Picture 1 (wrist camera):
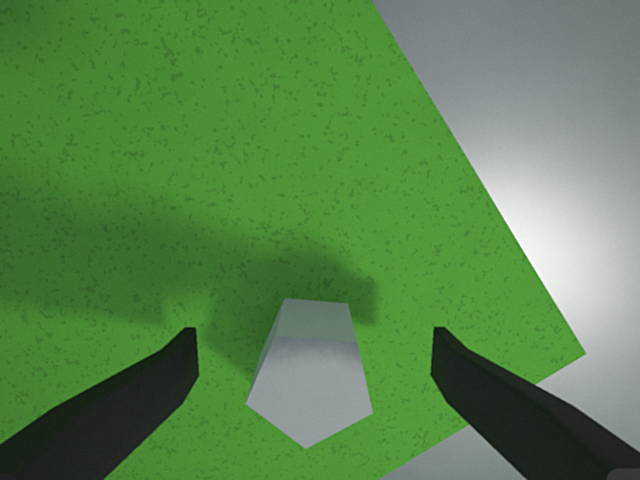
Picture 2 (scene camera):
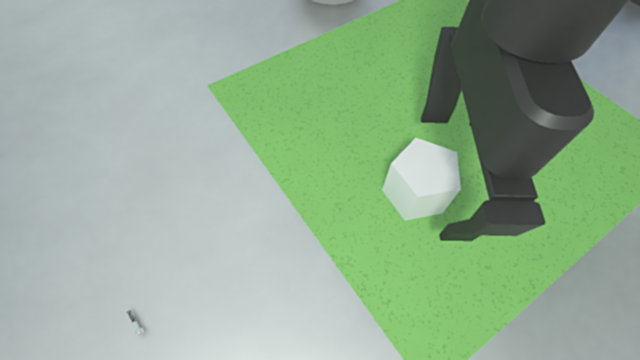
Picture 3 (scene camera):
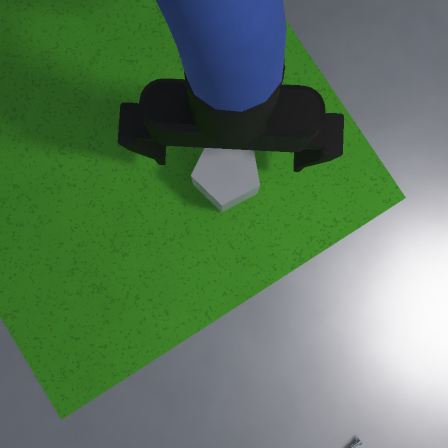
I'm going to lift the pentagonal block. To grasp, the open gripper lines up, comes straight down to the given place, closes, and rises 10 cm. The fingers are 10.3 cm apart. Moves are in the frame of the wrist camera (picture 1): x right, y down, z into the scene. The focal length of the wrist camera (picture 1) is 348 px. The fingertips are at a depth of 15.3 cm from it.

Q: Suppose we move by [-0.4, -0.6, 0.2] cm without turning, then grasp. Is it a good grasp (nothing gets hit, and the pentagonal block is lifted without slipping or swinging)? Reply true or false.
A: true
